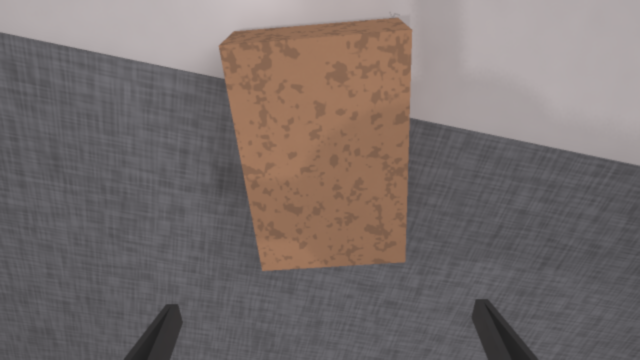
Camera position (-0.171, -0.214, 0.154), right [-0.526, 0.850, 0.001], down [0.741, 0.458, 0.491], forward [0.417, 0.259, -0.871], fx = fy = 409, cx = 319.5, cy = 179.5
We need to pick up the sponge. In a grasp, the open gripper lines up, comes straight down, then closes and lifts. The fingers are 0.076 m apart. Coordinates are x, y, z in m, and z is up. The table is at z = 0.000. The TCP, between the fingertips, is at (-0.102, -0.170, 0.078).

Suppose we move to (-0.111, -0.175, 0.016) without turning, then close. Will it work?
Yes.
